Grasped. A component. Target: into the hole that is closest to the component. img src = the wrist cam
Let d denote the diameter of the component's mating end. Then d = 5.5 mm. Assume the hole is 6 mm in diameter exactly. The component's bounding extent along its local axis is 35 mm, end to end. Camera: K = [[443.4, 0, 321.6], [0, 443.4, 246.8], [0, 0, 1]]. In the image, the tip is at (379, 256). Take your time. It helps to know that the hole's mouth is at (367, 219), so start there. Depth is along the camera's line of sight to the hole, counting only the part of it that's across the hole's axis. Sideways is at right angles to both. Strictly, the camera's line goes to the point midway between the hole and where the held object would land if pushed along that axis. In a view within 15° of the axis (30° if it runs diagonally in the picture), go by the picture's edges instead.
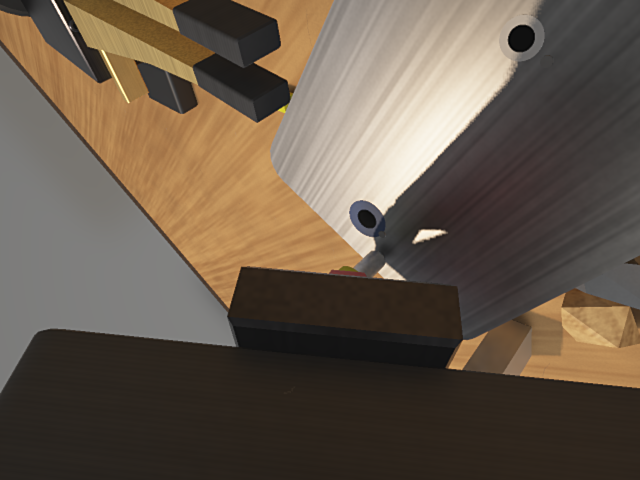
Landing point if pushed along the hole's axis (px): (381, 254)
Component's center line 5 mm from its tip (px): (368, 267)
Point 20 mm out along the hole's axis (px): (323, 259)

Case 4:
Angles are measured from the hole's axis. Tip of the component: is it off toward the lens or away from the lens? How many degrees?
Toward the lens, 8°

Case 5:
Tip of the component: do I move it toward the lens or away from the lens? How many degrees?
Away from the lens, 8°

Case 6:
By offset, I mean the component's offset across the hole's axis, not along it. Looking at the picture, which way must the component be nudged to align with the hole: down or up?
Up

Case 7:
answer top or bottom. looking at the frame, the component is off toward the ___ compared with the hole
bottom
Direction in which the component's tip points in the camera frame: [0.66, -0.57, 0.49]
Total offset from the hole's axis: 11 mm
